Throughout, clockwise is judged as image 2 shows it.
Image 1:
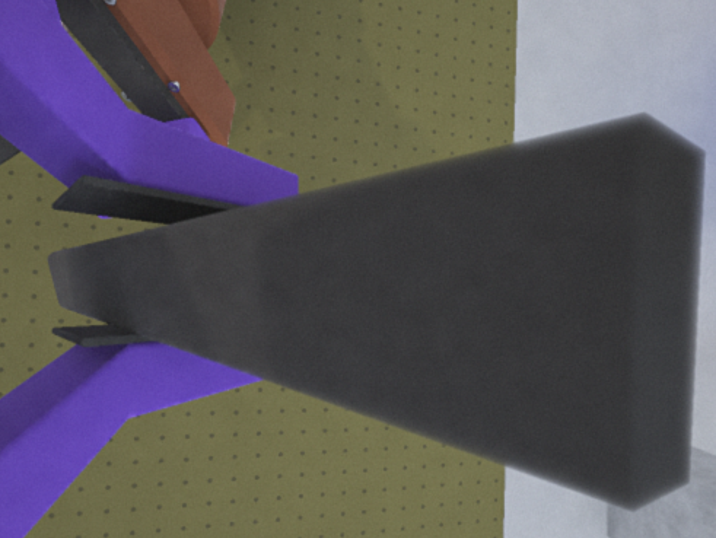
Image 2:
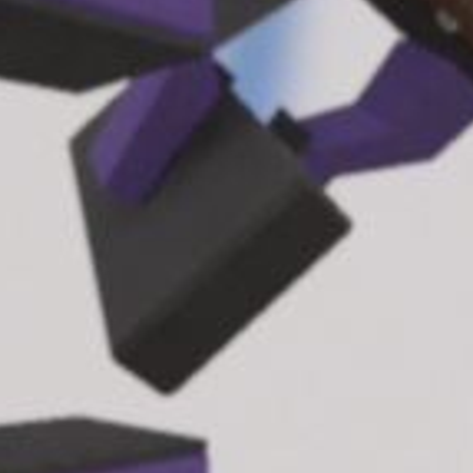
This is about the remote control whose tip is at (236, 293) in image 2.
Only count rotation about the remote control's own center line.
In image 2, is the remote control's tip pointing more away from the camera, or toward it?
Toward
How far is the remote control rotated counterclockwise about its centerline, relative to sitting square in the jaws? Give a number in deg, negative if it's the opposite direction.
-11.3
